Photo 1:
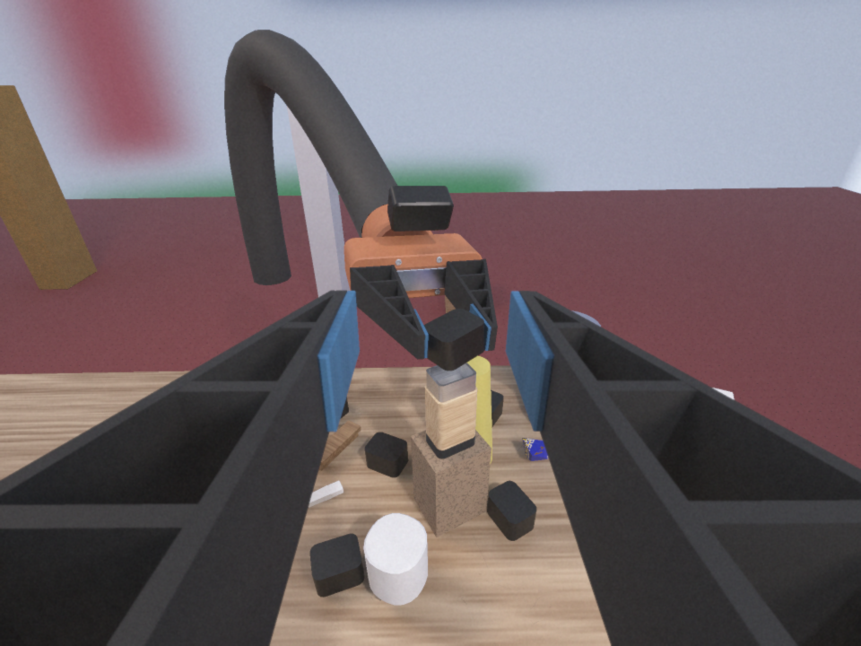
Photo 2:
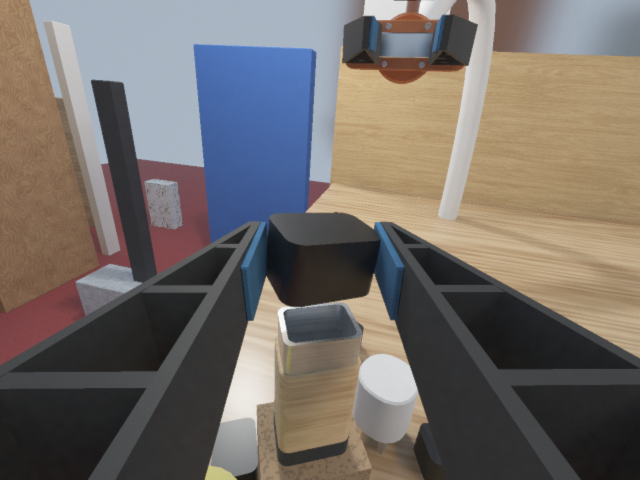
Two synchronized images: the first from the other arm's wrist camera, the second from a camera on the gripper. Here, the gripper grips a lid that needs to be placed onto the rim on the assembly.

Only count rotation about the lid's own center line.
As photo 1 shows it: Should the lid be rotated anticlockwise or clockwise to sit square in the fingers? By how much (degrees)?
Clockwise, 24.4°
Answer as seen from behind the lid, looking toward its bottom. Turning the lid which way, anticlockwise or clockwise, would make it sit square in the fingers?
Clockwise
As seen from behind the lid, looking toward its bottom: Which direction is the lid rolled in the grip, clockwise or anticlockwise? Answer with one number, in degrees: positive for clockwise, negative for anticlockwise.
-24.4
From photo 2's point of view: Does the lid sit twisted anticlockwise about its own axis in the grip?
Yes
